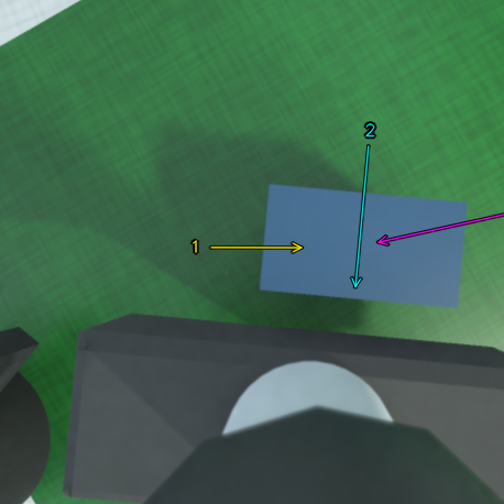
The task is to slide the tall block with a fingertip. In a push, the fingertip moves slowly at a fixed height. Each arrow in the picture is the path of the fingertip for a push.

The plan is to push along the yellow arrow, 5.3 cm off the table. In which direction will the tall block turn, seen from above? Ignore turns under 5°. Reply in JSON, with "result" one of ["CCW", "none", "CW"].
{"result": "none"}

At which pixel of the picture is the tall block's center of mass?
[348, 248]
